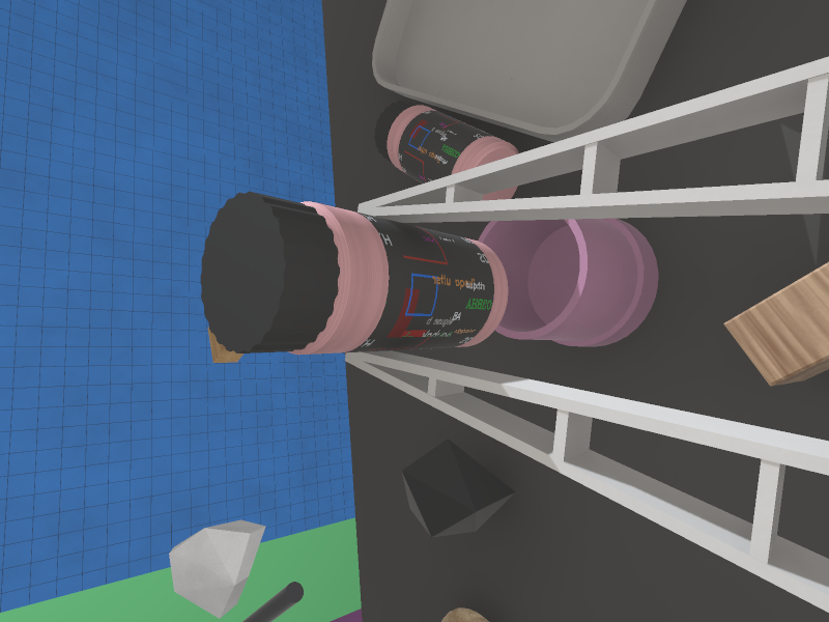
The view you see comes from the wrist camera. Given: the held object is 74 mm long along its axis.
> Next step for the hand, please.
Swing the held object's back end 7.6° farther from the camera, pivoting on its leading end. Move the held object 10.0 mm up in the image and 4.9 mm closer to the camera. Then guide it straight in.

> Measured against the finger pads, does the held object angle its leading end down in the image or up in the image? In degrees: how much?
0.0°
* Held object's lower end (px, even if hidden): [464, 293]
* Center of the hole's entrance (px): [522, 269]
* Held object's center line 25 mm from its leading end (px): [410, 288]
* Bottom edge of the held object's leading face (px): [457, 339]
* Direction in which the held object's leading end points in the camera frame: [0.66, 0.03, 0.75]
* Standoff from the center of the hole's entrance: 19.8 mm
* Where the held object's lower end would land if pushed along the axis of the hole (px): [505, 298]
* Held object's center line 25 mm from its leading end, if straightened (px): [401, 286]
